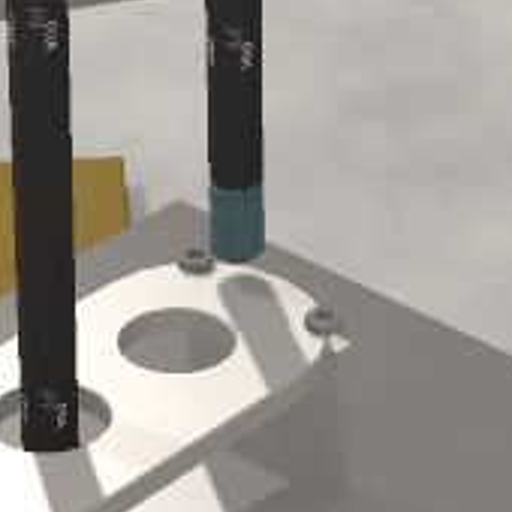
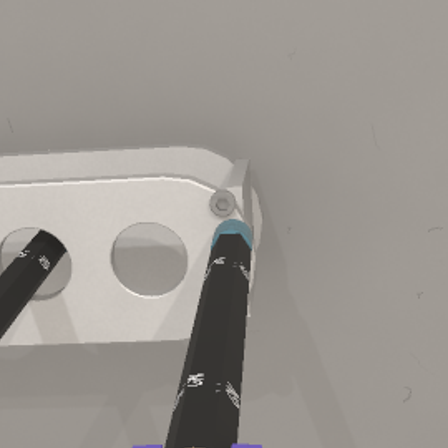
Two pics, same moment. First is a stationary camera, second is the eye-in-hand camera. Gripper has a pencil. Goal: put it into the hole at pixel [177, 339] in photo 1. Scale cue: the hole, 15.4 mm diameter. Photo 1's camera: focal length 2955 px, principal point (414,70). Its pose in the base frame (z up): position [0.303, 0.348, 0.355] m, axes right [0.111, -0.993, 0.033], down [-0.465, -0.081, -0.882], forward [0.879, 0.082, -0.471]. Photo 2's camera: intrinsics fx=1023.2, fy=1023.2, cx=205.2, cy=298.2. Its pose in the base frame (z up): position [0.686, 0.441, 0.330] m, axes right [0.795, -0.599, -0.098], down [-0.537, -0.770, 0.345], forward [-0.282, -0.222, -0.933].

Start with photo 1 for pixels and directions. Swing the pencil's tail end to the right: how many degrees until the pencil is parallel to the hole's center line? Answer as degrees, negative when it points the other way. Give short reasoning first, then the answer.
Leading end at (237,254)
30 mm back along its center line: (234,51)
If it were straight, that would be at (238,59)
The difference has a component of 4.1 px to the left
At about 7.61 px/mm, that's 4.1 / 7.61 = 0.5 mm
Its tail end leans asin(0.5 / 30) = 1° that way, so its leading end points to the right
Final answer: +1
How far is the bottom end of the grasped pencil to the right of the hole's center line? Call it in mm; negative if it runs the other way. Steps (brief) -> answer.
Leading end at (237,254), hole at (177,339)
Gap along the axis ≈ 3.3 mm
Pushed straight in, it lands at (237,274)
Its miss has a component of 59.8 px to the right
Scale that way ≈ 7.48 px/mm
Offset = 59.8 / 7.48 = 8.0 mm
Final answer: +8.0
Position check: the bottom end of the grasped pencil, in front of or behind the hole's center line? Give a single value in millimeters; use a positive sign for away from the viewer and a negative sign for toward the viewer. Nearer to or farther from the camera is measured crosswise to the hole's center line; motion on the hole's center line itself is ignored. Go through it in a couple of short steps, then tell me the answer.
Photo 1: leading end at (237,254), hole at (177,339)
Photo 2: leading end at (233,237), hole at (148,260)
Let g be the gap along the axis, d the offset away from photo 1's camera, and s the offset to the right in photo 1
s ≈ 8.0 mm
In photo 1 it looks 11.5 mm out along the axis: 0.84 g + 0.55 d - 0.01 s = 11.5
In photo 2 it looks -11.0 mm out along the axis: 0.34 g - 0.89 d + 0.29 s = -11.0
Solving: g = 3.2 mm, d = 16.2 mm
Final answer: +16.2
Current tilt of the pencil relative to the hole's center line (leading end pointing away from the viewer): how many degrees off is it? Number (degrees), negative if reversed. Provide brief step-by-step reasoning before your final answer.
Leading end at (237,254)
30 mm back along its center line: (234,51)
If it were straight, that would be at (238,59)
The difference has a component of 7.8 px away from the viewer
At about 3.55 px/mm, that's 7.8 / 3.55 = 2.2 mm
Its tail end leans asin(2.2 / 30) = 4° that way, so its leading end points toward the viewer
Final answer: -4
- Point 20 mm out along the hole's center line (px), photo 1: (176,209)
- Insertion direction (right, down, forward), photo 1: [-0.03, 0.88, 0.47]
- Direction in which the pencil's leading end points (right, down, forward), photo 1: [-0.01, 0.91, 0.41]
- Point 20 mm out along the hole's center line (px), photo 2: (132,295)
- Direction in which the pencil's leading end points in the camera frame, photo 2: [0.06, -0.28, 0.96]
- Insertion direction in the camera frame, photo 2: [0.10, -0.35, 0.93]
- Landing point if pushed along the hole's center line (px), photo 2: (234,232)
